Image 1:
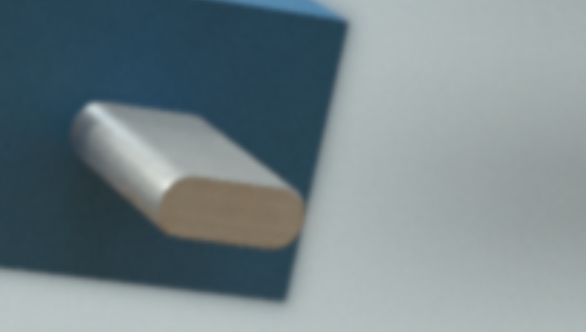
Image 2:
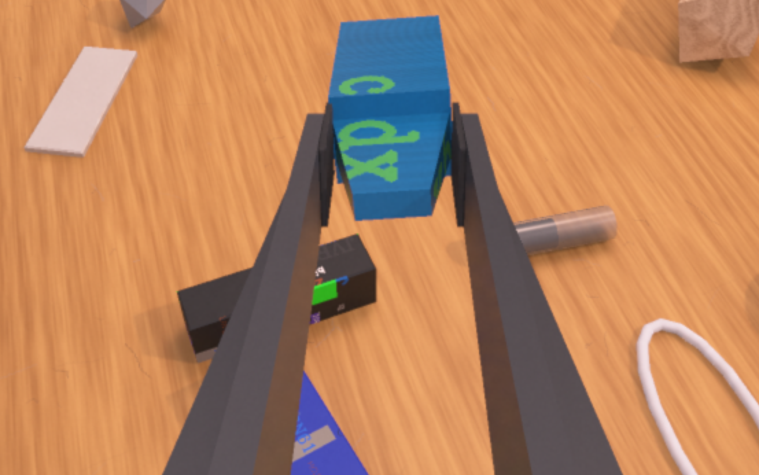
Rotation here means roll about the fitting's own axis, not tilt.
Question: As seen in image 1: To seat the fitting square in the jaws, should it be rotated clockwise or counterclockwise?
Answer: Counterclockwise
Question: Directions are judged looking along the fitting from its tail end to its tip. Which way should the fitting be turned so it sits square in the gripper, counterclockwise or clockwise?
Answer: Clockwise
